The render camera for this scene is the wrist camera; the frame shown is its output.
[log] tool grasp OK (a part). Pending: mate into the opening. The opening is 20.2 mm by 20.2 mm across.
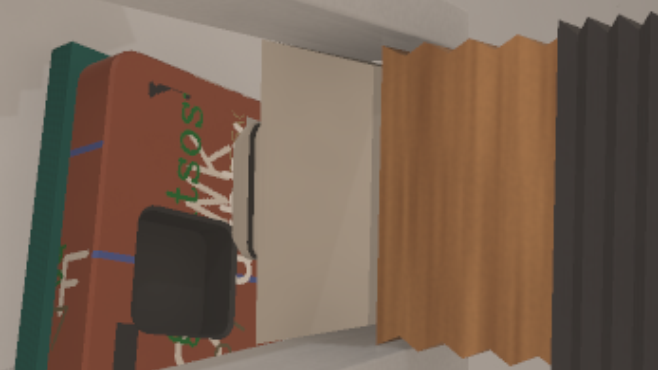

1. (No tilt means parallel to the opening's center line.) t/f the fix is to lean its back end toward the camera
false
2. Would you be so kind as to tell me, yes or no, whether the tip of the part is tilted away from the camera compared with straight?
Yes
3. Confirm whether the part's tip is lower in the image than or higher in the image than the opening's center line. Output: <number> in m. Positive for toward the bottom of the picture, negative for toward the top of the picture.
-0.0103
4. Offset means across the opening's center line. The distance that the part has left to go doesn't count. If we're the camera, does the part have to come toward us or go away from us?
away from us
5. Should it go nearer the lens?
No
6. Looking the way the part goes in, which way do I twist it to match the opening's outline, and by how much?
Clockwise, 12°
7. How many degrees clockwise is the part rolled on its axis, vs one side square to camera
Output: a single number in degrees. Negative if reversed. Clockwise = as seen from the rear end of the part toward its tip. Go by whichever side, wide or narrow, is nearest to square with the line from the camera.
-2
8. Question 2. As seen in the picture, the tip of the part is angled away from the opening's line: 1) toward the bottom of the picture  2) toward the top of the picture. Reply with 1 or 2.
2
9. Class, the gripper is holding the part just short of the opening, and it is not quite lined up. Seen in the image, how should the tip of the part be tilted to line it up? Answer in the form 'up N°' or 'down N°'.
down 11°
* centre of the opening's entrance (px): (188, 273)
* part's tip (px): (275, 190)
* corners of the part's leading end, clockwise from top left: (233, 132), (315, 138), (313, 241), (231, 247)
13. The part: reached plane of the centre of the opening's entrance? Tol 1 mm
no
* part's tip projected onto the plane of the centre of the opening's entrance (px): (148, 220)
